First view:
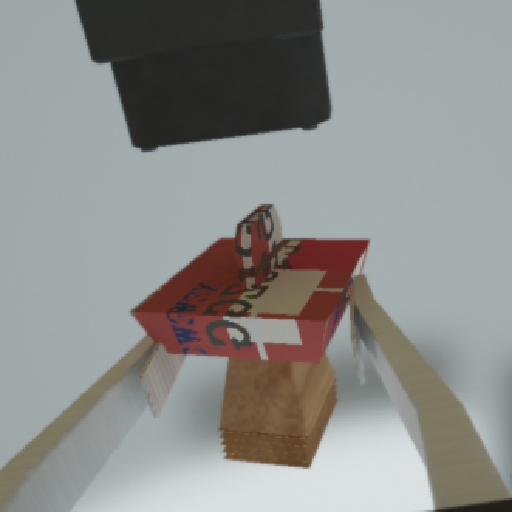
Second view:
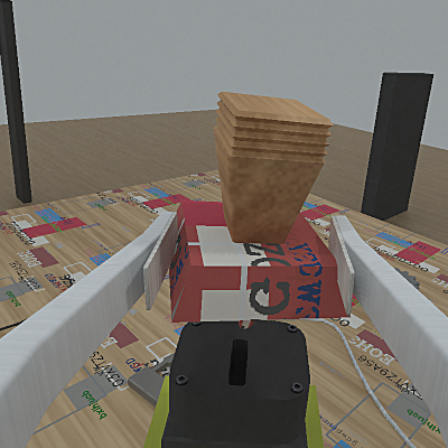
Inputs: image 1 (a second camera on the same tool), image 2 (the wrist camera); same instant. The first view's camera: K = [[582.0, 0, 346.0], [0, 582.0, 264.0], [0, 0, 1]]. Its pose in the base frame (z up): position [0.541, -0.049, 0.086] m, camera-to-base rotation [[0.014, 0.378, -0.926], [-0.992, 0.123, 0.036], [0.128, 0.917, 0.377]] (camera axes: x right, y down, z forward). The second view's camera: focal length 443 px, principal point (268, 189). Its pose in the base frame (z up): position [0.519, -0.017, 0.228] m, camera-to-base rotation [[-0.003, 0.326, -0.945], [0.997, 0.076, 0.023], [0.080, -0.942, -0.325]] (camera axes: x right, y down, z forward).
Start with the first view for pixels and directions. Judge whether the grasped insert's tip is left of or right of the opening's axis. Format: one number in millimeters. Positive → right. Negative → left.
-0.4

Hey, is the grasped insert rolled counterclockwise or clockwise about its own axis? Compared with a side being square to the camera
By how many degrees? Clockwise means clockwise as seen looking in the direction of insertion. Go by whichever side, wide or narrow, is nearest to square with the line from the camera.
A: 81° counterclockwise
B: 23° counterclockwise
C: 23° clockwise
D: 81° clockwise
B

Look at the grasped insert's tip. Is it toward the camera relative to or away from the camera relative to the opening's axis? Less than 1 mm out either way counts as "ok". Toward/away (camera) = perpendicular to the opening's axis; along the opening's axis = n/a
Toward

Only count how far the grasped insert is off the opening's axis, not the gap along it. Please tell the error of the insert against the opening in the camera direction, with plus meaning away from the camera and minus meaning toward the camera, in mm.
-3.1 mm

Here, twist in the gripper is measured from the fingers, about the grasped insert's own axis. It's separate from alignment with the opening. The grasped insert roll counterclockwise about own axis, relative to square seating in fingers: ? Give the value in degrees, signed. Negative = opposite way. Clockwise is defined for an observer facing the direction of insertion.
14

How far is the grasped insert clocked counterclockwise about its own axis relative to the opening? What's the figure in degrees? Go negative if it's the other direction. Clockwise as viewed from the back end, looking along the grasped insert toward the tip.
14

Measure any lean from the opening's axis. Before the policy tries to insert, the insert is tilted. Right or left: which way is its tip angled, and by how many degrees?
Right, 3 degrees

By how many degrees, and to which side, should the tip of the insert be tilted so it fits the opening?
3° to the left
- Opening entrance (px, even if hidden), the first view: (240, 126)
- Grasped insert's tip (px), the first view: (256, 214)
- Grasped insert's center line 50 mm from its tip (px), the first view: (275, 364)
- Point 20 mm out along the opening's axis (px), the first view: (253, 196)
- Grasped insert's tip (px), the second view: (241, 311)
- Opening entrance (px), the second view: (238, 360)
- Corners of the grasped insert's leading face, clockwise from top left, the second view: (231, 296), (242, 296), (252, 328), (240, 329)
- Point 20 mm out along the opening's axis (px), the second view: (241, 317)
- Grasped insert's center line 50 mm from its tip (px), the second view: (259, 182)
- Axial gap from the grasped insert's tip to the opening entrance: 24.6 mm
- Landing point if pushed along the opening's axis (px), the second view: (237, 366)
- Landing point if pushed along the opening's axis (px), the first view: (239, 128)
